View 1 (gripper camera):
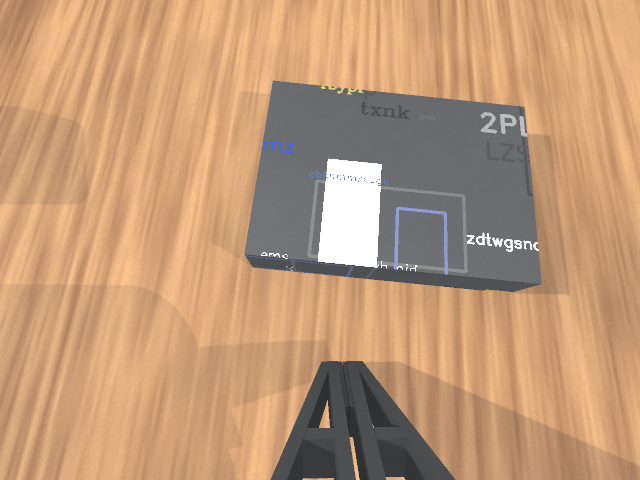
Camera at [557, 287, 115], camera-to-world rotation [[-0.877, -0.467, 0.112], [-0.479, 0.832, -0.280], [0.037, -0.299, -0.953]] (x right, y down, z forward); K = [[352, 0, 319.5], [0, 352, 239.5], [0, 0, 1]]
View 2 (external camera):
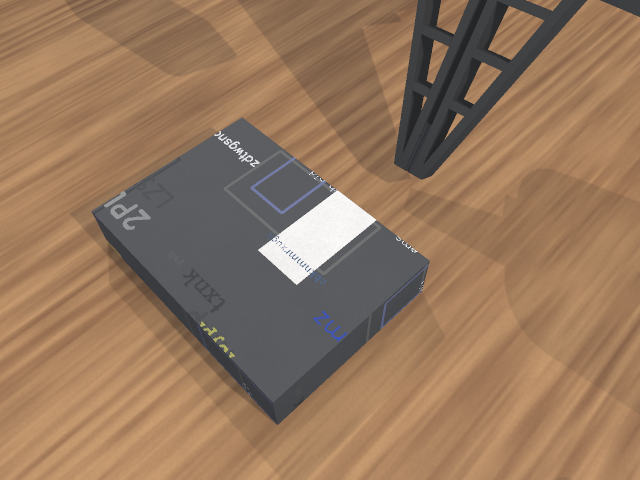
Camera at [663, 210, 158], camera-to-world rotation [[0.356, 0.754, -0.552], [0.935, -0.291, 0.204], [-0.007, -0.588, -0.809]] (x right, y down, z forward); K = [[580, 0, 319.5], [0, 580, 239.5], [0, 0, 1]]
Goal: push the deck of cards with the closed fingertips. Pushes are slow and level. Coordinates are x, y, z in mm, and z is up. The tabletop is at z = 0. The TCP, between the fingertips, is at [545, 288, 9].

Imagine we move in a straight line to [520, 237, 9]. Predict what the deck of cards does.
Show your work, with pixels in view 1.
The push goes from [341, 374] to [485, 261].
In view 1, it goes mostly right.
The center of mass is at [390, 186].
The push's line passes below the center of mass.
Pushing right, below the center of mass, turns it counterclockwise.
Answer: It slides, and turns counterclockwise by about 15° (seen from above).

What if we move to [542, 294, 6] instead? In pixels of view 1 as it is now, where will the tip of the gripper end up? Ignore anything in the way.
[340, 399]
